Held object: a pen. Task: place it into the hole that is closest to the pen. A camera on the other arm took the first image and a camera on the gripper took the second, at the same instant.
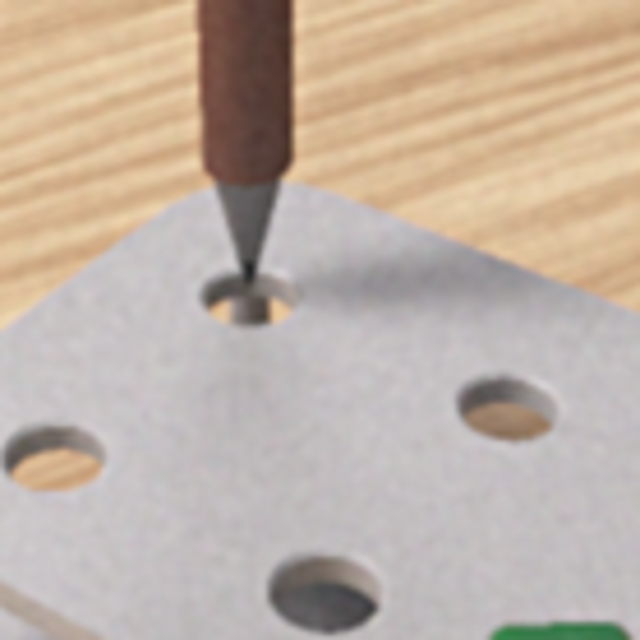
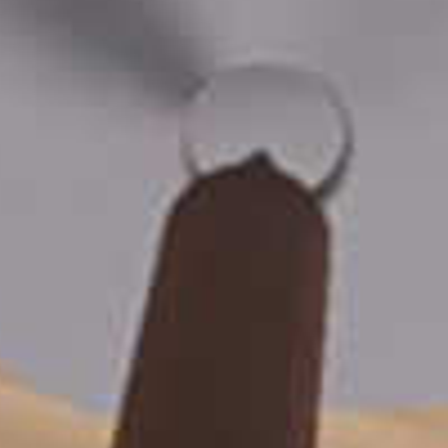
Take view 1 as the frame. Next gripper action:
It's lined up and straight, so push it straight in.
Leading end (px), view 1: [249, 283]
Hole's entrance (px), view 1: [250, 295]
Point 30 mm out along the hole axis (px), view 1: [246, 35]
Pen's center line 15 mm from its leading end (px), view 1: [247, 157]
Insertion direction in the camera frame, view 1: [0.04, 0.78, 0.63]
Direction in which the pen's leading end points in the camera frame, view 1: [0.04, 0.78, 0.63]
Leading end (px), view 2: [260, 156]
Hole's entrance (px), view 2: [262, 145]
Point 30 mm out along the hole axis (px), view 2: [231, 342]
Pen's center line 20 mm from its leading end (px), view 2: [240, 281]
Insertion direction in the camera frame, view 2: [0.11, -0.45, 0.89]
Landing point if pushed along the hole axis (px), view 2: [261, 148]
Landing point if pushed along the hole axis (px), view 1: [249, 294]

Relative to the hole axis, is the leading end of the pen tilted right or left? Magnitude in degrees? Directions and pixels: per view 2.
0°
